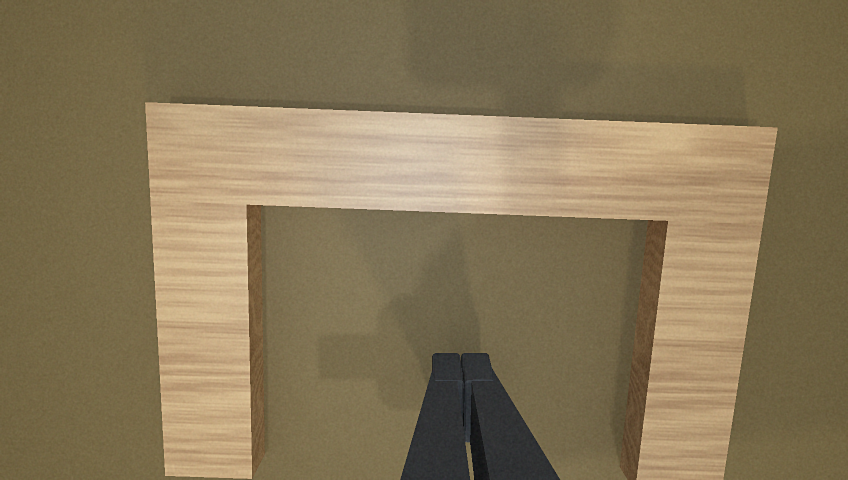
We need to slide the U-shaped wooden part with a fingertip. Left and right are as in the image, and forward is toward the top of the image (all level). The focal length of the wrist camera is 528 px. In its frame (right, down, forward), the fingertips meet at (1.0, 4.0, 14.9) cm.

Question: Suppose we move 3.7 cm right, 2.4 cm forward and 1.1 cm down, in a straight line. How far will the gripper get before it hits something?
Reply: About 1.6 cm

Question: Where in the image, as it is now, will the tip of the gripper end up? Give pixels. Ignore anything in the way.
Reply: (583, 287)

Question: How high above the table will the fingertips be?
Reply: -0.6 cm

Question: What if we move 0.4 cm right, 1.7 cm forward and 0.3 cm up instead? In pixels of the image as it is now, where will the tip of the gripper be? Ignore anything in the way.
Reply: (477, 327)

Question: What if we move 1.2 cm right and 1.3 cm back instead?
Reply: (500, 422)
